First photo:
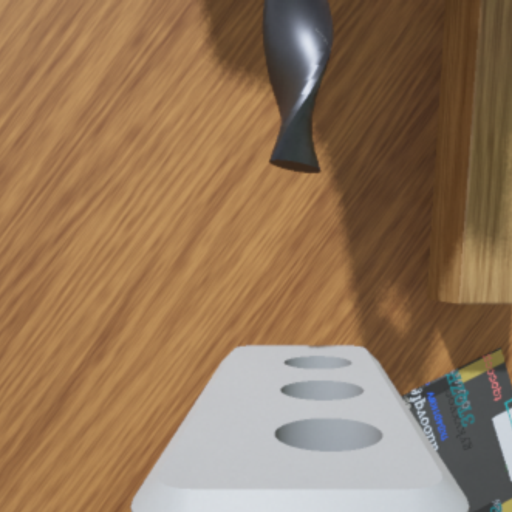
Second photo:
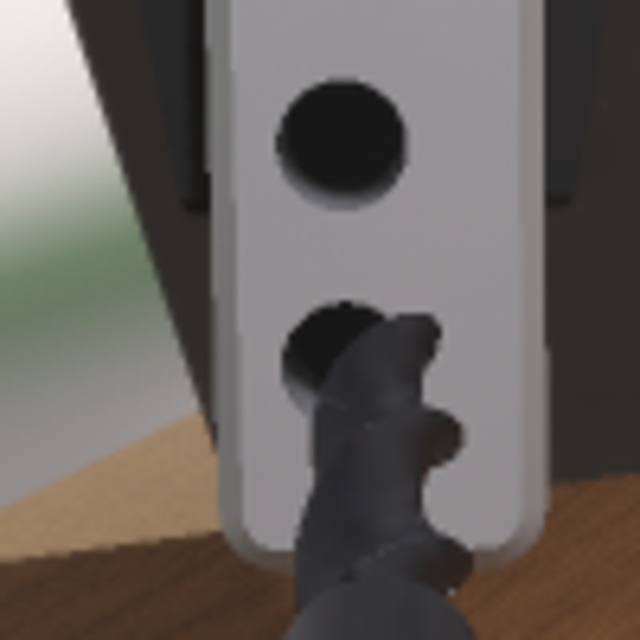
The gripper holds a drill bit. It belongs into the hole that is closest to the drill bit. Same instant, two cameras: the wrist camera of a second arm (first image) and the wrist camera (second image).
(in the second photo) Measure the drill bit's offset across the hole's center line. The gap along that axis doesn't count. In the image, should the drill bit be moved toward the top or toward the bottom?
Bottom
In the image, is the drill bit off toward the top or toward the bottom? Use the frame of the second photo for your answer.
Top
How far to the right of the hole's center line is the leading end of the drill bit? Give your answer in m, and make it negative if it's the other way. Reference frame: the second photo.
0.0034
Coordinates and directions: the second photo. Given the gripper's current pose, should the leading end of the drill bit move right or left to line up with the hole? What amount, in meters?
Left, 0.0034 m
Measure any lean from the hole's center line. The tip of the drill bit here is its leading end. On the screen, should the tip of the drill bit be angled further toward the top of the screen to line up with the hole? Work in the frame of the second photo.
No
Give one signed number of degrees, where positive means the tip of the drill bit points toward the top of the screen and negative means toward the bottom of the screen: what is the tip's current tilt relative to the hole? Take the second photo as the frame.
7
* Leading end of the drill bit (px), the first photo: [295, 166]
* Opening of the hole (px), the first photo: [317, 362]
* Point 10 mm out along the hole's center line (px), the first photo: [318, 299]
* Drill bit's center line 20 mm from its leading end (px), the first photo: [298, 20]
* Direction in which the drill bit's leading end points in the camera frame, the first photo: [-0.02, 1.00, 0.10]
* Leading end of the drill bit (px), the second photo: [389, 367]
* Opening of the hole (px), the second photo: [345, 366]
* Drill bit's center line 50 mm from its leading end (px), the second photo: [382, 604]
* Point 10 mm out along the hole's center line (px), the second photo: [344, 383]
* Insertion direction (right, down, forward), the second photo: [0.01, -0.14, 0.99]
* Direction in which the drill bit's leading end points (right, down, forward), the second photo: [0.02, -0.26, 0.97]
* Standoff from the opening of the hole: 0.0294 m
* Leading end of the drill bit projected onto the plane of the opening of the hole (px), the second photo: [386, 319]
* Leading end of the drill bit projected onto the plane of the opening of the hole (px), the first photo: [296, 367]
